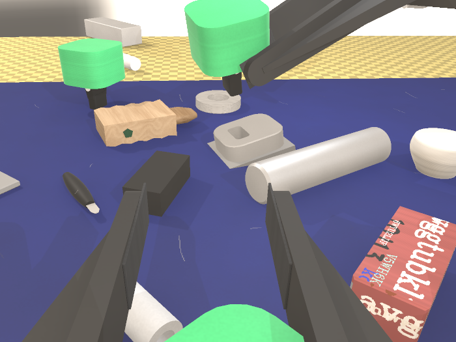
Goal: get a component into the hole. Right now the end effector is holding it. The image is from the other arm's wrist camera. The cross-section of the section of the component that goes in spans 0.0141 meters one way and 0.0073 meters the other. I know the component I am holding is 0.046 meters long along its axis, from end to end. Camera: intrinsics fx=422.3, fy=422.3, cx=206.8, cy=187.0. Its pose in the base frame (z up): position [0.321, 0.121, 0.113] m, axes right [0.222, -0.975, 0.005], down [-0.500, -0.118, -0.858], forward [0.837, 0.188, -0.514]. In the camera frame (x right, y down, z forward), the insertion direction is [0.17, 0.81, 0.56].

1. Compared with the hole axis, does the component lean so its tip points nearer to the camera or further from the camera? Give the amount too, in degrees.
further, 9.1°

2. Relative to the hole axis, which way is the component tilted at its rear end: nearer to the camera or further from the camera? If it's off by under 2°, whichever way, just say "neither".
nearer

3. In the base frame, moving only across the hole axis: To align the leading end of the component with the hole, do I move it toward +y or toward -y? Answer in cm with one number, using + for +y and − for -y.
-0.08

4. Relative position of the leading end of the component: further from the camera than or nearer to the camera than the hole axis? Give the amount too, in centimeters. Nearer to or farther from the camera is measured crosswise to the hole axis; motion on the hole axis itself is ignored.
further, 0.47 cm

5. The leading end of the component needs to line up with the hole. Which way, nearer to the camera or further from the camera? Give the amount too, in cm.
nearer, 0.47 cm

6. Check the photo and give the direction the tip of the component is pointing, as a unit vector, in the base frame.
[0.25, -0.07, -0.97]

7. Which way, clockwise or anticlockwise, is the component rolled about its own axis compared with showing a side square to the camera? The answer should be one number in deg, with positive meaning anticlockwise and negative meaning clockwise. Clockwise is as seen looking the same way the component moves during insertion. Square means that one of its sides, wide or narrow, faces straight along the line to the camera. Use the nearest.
+18.5

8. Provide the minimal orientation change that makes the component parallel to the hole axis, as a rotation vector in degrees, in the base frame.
[-5, 8, -2]

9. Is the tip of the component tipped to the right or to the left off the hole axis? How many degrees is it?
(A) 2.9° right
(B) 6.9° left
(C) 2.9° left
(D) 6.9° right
C

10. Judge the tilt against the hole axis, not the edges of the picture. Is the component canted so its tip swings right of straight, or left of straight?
Left

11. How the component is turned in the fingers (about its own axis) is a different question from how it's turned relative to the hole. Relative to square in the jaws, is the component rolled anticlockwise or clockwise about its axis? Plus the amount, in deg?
clockwise, 5.4°
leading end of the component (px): [232, 89]
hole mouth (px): [238, 132]
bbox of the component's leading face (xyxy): [222, 82, 242, 97]
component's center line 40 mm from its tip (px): [226, 19]
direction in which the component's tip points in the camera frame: [0.12, 0.72, 0.69]
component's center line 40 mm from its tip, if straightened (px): [221, 16]
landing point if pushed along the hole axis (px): [238, 128]
